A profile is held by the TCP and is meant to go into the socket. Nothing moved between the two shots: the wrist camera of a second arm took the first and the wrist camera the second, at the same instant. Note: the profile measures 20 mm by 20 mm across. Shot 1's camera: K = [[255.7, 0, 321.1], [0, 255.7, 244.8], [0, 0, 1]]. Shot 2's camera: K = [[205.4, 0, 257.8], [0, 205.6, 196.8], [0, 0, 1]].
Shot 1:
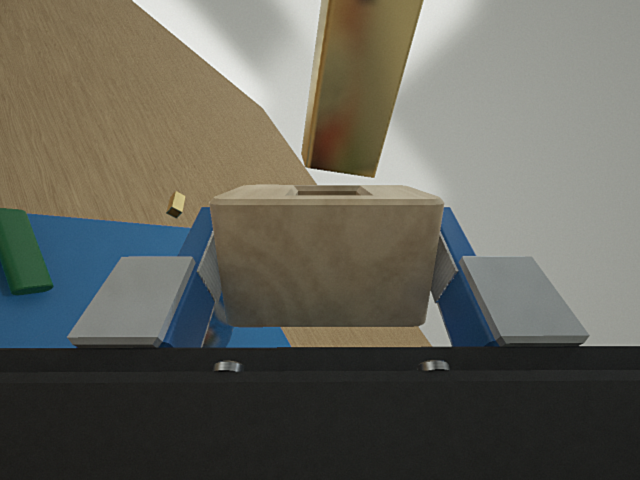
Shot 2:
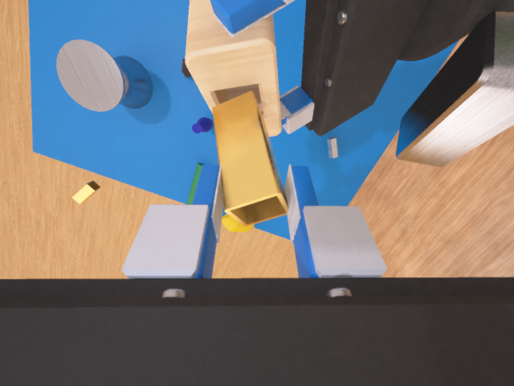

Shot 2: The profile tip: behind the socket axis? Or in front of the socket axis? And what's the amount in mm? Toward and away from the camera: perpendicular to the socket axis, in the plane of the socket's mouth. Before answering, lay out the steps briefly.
Shot 2: tip at [240, 116], socket at [240, 106]
Shot 1: tip at [335, 164], socket at [328, 189]
Let g be the gap along the axis, d the offset away from shot 2's camera, and s the offset to the right in shot 2
s ≈ -0.5 mm
In shot 2 it looks 4.4 mm out along the axis: 0.76 g + 0.65 d = 4.4
In shot 1 it looks 2.1 mm across the axis (right is positive): -0.98 d - 0.19 s = 2.1
Solving: g = 7.5 mm, d = -2.0 mm
So: In front, 2.0 mm

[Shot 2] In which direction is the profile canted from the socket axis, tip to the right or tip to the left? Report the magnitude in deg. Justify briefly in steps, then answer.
Tip at [240, 116]
50 mm back along its center line: [259, 209]
If it were straight, that would be at [242, 219]
The difference has a component of 16.9 px to the right
At about 2.58 px/mm, that's 16.9 / 2.58 = 6.6 mm
Its tail end leans asin(6.6 / 50) = 8° that way, so its tip points to the left
So: Left, 8 deg

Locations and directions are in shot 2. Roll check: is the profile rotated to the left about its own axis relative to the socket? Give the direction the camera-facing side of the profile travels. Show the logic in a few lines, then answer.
Across its tip, its midline runs from [221, 123] to [259, 108]
Matched to the socket, that would run from [220, 121] to [260, 110]
So it's rolled about 8° to the left
So: Yes

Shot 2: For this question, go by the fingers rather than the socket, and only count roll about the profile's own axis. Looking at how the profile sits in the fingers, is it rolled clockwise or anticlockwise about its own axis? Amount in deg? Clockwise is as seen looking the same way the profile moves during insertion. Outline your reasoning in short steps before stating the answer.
Across its tip, its midline runs from [221, 123] to [259, 108]
Square in the fingers, that would run from [219, 118] to [260, 114]
So it's rolled about 20° anticlockwise
So: Anticlockwise, 20 deg

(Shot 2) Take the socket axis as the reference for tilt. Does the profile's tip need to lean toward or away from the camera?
It needs to lean toward the camera.

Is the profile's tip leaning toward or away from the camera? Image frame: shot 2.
It's leaning away from the camera.

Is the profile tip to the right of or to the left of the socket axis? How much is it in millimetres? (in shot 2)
Left, 0.5 mm

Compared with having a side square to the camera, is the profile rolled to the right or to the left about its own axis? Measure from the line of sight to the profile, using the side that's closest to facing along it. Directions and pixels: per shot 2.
Left
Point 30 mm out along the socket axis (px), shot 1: [329, 78]
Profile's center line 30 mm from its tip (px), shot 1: [359, 41]
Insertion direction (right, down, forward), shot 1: [0.00, 0.94, 0.33]
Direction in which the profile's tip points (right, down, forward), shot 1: [-0.17, 0.86, 0.48]
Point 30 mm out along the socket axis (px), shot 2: [242, 160]
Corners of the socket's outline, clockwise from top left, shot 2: [213, 93], [258, 86], [263, 116], [227, 121]
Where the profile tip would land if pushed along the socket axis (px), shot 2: [239, 103]
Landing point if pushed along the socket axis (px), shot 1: [334, 189]
